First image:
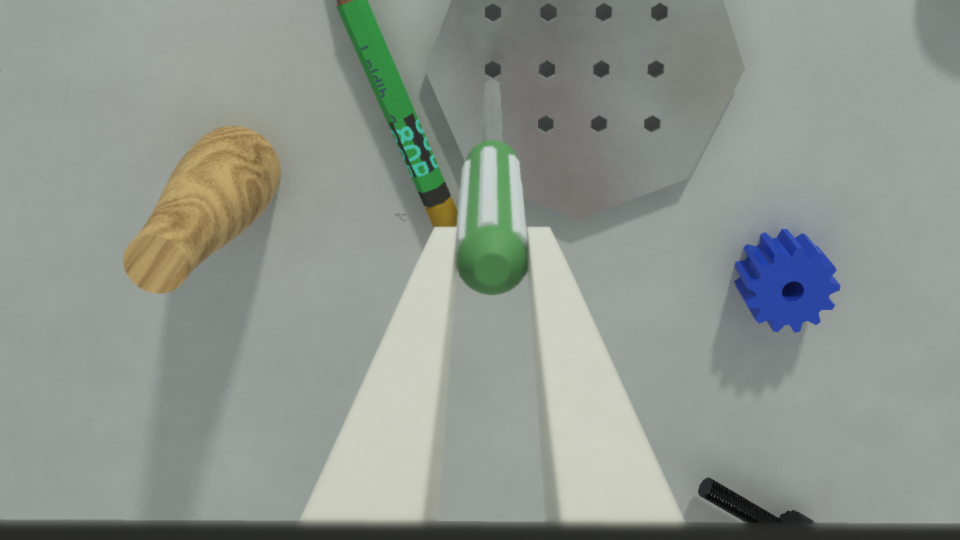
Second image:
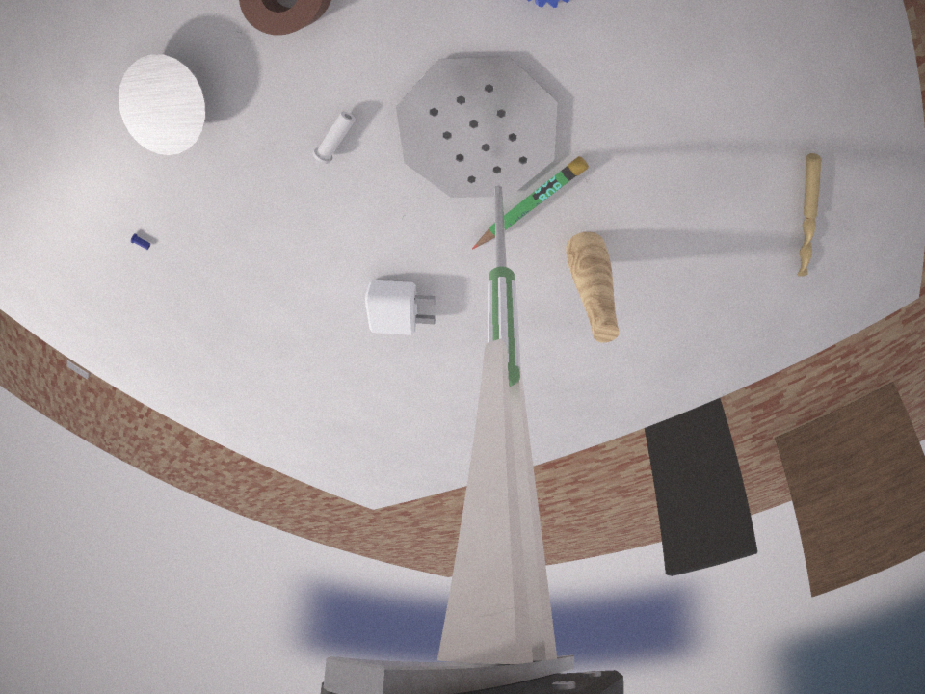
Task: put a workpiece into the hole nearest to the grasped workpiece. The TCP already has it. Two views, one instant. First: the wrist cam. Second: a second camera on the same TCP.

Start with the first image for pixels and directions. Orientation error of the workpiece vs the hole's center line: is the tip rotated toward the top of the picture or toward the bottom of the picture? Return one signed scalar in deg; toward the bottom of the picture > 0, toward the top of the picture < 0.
0
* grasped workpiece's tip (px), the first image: [492, 86]
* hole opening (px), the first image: [492, 69]
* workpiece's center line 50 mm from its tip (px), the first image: [492, 131]
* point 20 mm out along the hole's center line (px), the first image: [492, 83]
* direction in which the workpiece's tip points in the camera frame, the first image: [0.01, -0.39, 0.92]
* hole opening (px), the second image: [497, 170]
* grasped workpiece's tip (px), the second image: [498, 188]
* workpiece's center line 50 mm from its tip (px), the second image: [500, 238]
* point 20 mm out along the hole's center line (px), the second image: [497, 185]
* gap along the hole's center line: 23.4 mm
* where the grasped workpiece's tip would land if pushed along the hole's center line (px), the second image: [497, 170]
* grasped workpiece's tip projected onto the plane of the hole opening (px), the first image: [492, 70]
